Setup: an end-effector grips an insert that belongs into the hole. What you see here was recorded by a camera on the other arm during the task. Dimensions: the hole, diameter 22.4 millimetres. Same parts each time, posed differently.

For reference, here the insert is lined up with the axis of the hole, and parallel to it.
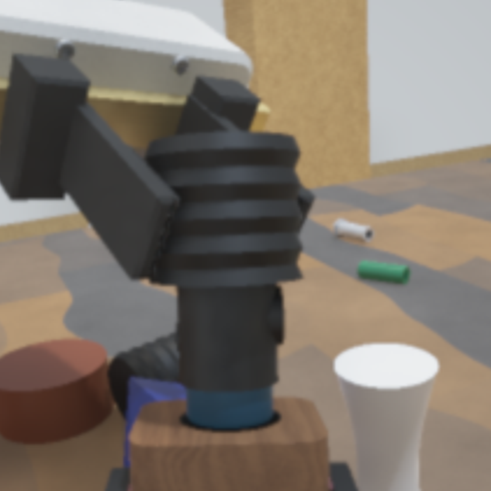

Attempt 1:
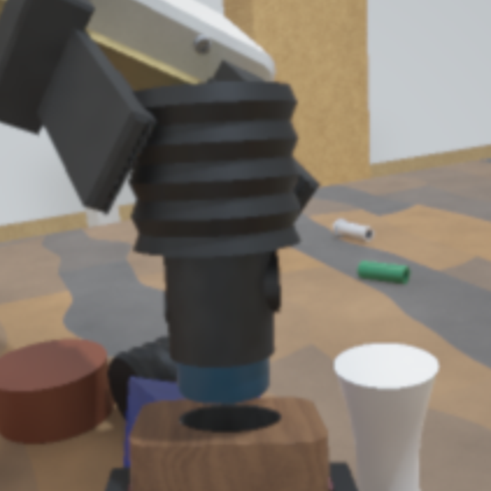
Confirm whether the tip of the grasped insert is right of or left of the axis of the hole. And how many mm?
Left, 1 mm

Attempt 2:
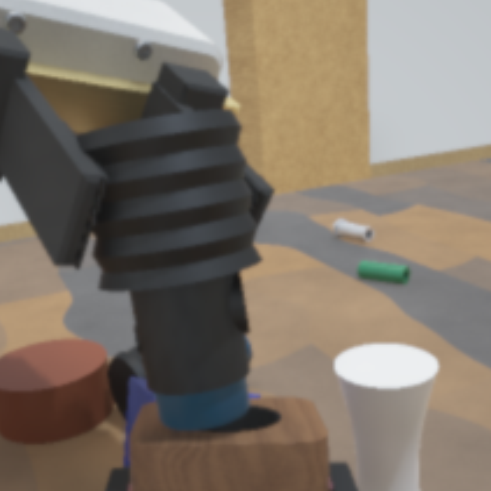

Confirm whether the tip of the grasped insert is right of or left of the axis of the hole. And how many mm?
Left, 5 mm

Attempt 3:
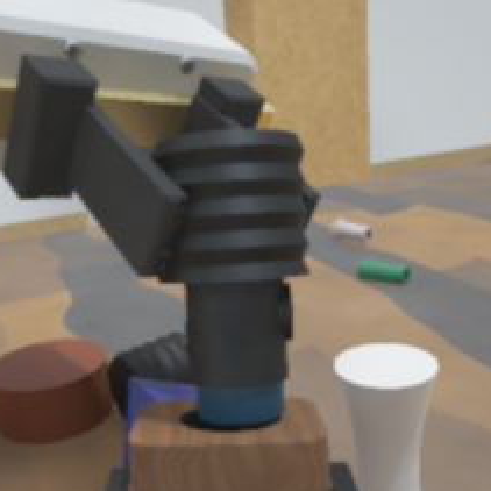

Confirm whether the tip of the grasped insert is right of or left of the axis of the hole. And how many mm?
Right, 2 mm

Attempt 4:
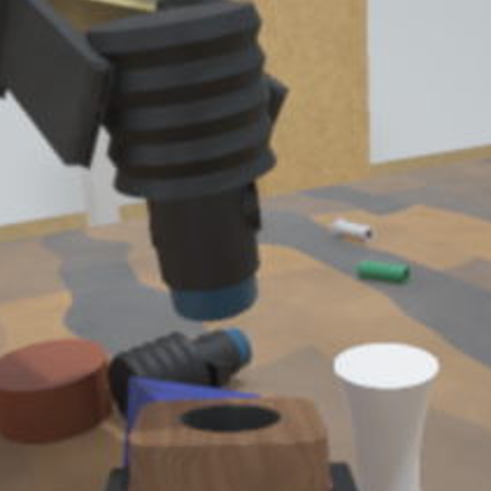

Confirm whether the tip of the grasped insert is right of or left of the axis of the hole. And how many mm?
Left, 2 mm

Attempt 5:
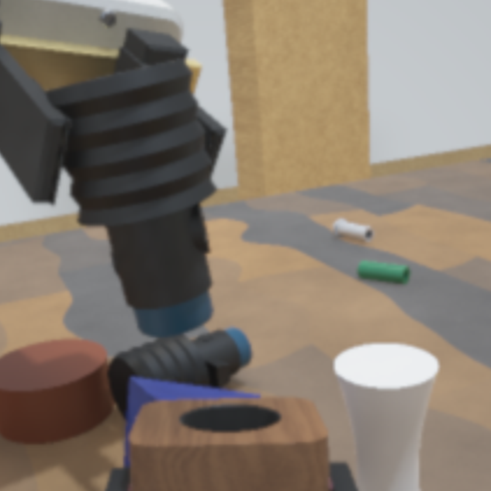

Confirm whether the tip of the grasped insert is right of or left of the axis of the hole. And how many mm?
Left, 12 mm

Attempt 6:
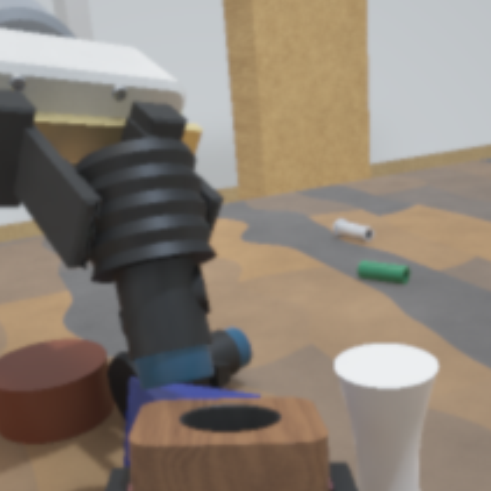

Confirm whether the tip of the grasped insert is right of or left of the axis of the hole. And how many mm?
Left, 12 mm

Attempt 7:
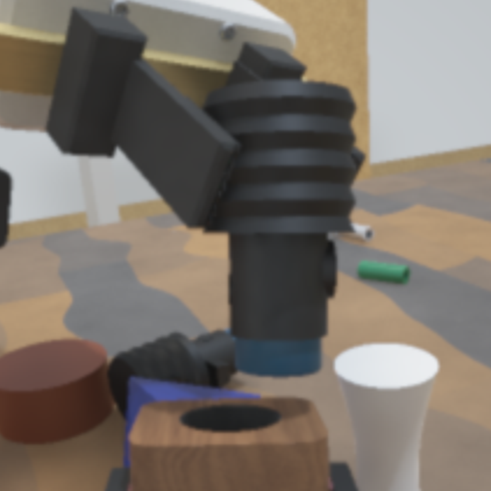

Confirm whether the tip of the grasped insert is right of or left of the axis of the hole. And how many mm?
Right, 11 mm
